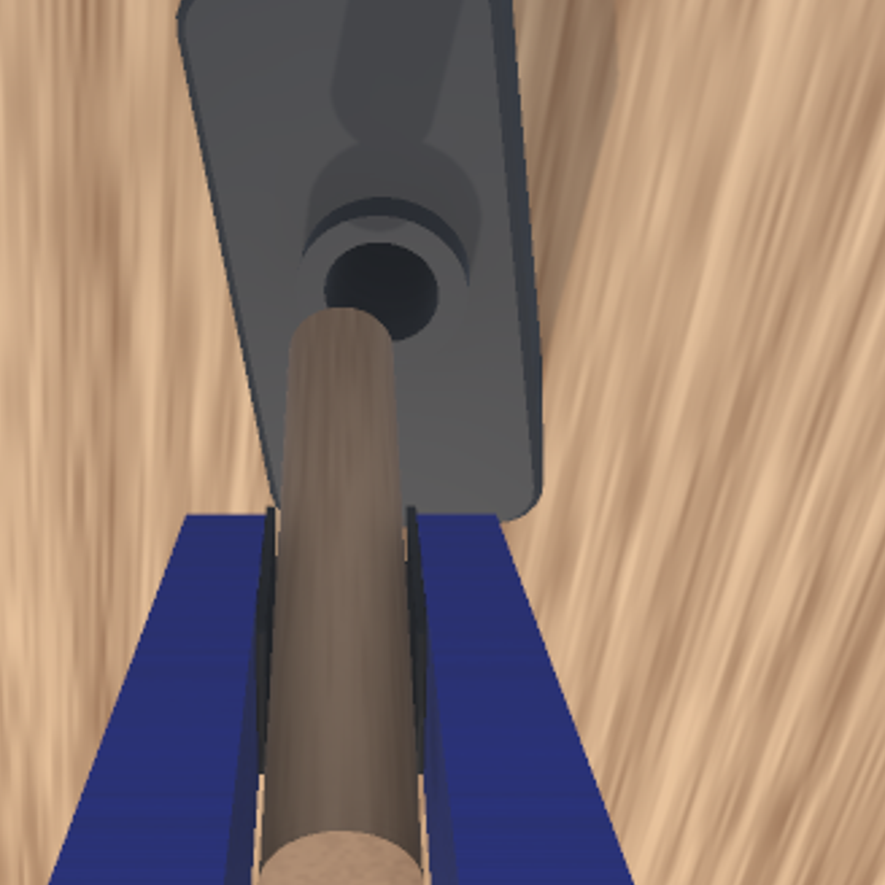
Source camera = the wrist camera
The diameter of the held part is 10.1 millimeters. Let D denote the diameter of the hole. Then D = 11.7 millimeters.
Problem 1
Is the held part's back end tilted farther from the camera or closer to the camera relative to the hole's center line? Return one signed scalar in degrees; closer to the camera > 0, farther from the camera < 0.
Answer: +1

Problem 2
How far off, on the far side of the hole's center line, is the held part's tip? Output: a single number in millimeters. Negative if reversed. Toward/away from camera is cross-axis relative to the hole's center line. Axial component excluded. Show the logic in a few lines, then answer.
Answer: Leading end at [341, 352], hole at [381, 293]
Gap along the axis ≈ 8.7 mm
Pushed straight in, it lands at [350, 307]
Its miss has a component of 19.8 px farther from the camera
Scale that way ≈ 8.51 px/mm
Offset = 19.8 / 8.51 = 2.3 mm
Answer: +2.3

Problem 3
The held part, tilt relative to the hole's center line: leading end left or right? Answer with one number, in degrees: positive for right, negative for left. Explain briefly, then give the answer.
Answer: Leading end at [341, 352]
50 mm back along its center line: [341, 736]
If it were straight, that would be at [261, 735]
The difference has a component of 78.8 px right
At about 14.65 px/mm, that's 78.8 / 14.65 = 5.4 mm
Its back end leans asin(5.4 / 50) = 6° that way, so its leading end points left
Answer: -6

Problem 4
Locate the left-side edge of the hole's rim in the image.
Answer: [324, 282]

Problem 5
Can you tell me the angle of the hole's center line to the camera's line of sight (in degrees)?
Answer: 30

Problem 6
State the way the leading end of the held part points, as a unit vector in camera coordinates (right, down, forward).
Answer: [0.00, -0.52, 0.85]
